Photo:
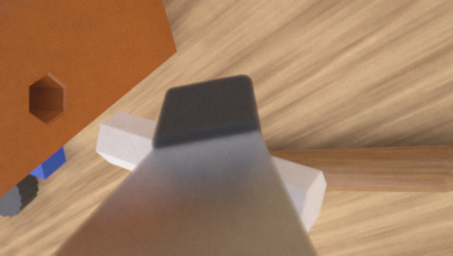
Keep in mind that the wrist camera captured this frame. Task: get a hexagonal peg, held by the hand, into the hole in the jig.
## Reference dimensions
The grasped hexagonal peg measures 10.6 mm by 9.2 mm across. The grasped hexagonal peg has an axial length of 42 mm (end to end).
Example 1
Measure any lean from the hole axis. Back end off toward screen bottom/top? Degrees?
Toward screen bottom, 11°

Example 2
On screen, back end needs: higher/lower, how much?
Higher, 11°

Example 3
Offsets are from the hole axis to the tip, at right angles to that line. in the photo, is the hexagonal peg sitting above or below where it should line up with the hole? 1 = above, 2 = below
2

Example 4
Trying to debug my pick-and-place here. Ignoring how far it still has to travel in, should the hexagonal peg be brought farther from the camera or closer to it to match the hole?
Farther

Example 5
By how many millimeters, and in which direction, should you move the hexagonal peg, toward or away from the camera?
8.7 mm away from the camera

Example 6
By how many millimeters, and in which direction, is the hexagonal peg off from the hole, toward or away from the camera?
8.7 mm toward the camera
